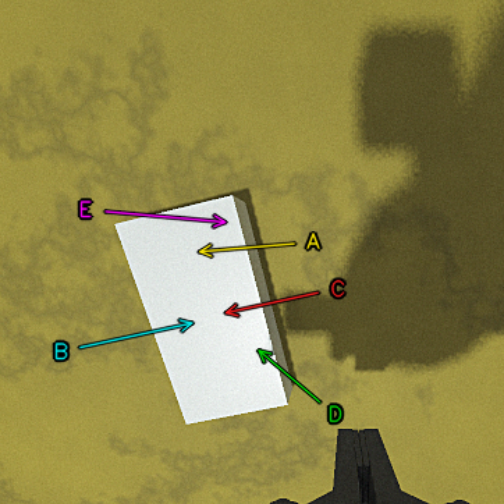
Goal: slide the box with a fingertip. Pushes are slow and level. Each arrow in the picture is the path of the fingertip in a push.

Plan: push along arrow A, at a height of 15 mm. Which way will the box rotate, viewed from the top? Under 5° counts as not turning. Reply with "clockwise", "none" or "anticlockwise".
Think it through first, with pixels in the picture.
The push goes from (294, 243) to (200, 251).
In the picture, it goes mostly left.
The center of mass is at (215, 316).
The push's line passes above the center of mass.
Pushing left, above the center of mass, turns it counterclockwise.
Answer: anticlockwise
